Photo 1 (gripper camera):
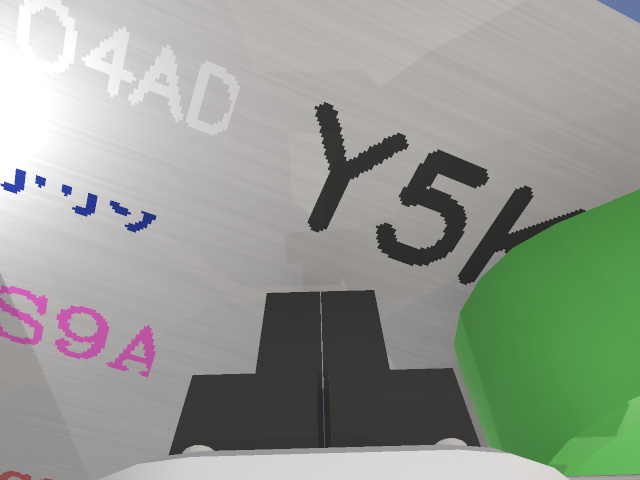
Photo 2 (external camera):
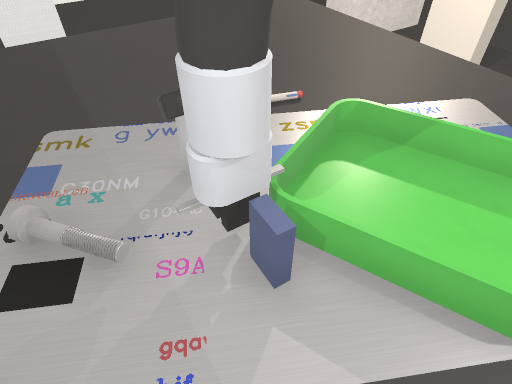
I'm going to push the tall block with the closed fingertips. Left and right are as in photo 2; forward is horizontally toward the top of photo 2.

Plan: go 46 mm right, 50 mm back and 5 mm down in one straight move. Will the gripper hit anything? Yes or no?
Yes
